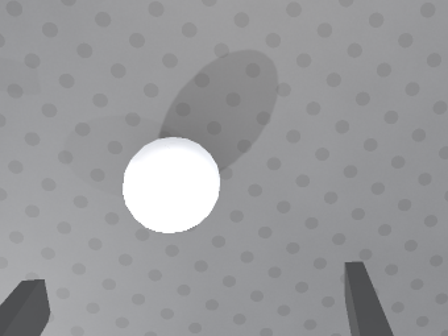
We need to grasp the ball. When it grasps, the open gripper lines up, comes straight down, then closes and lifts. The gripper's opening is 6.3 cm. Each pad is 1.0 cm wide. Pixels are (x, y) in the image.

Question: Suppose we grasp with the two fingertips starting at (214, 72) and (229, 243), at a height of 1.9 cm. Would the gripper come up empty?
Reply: Yes
